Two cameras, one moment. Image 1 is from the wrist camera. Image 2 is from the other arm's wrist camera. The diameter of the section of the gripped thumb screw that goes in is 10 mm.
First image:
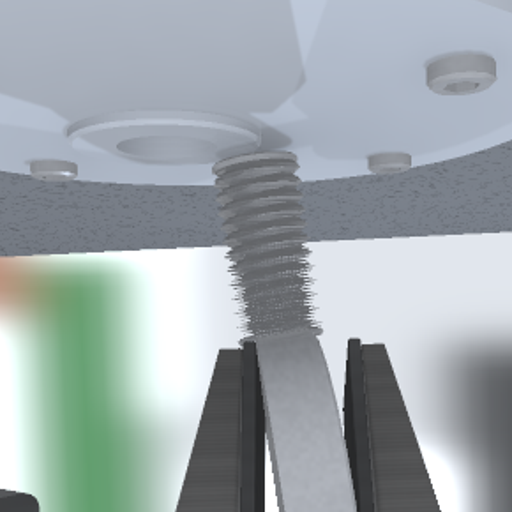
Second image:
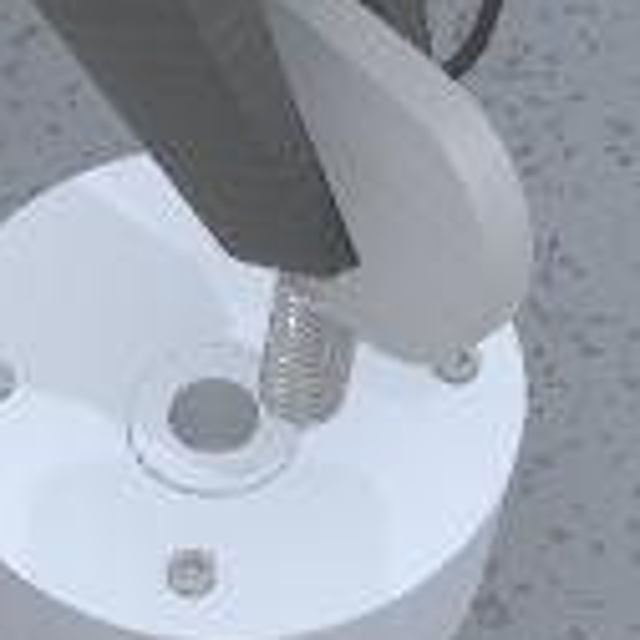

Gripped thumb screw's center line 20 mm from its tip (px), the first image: [281, 339]
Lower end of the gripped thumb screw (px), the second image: [301, 393]
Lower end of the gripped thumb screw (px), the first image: [254, 161]
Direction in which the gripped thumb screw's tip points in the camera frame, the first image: [-0.15, -0.99, -0.04]
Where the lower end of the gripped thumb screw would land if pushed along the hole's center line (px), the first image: [254, 155]
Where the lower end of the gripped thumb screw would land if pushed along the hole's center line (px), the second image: [301, 396]
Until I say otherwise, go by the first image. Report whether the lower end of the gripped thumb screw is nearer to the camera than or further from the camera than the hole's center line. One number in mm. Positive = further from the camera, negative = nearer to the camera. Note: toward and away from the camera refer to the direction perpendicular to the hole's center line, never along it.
4.1
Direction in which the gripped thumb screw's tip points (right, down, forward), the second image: [-0.09, 0.52, 0.85]
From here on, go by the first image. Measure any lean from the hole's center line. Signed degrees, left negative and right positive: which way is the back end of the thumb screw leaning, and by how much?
+6°
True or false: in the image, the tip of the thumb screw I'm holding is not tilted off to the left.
False
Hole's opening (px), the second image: [214, 415]
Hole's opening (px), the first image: [167, 147]
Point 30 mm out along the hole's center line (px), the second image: [215, 243]
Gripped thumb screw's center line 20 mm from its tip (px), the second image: [325, 270]
